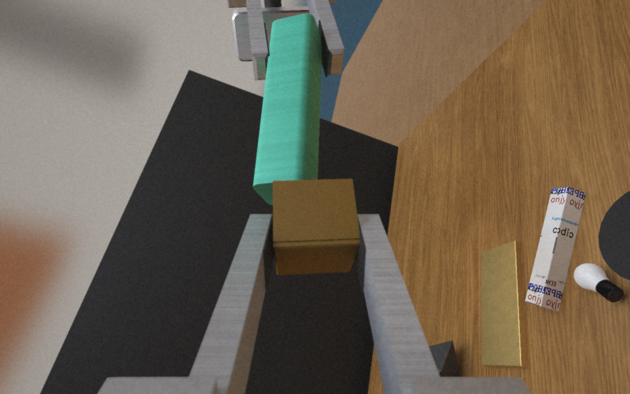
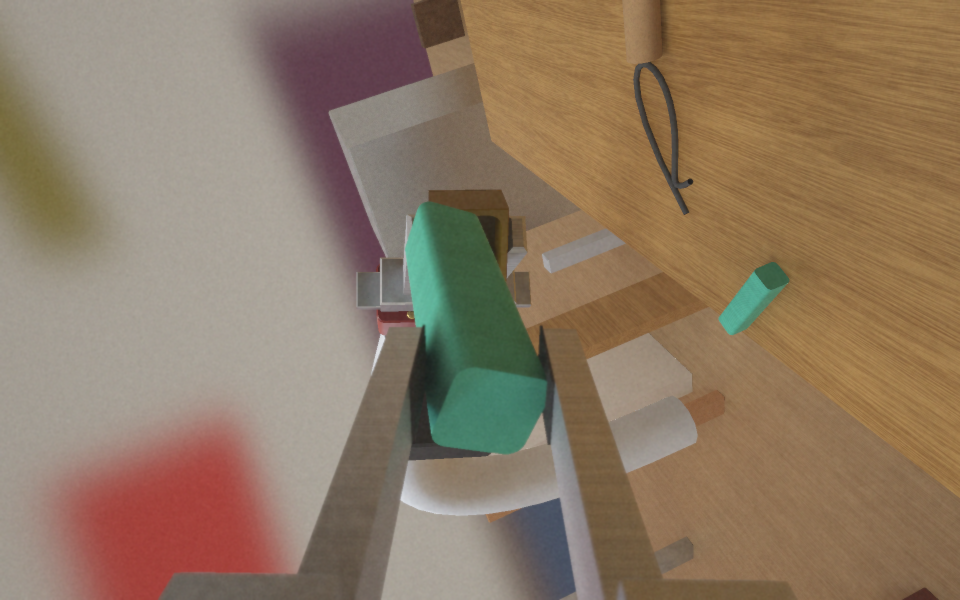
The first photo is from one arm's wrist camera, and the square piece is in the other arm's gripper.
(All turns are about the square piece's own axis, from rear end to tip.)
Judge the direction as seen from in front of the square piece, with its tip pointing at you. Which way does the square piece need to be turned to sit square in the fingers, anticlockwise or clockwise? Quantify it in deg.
Clockwise, 19.9°
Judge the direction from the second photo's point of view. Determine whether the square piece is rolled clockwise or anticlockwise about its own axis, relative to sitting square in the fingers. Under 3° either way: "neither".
Clockwise
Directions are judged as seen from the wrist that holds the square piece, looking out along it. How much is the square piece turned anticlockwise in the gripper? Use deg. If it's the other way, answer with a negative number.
-19.9
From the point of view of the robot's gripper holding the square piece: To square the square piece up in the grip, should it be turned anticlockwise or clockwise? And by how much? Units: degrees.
Anticlockwise, 19.9°
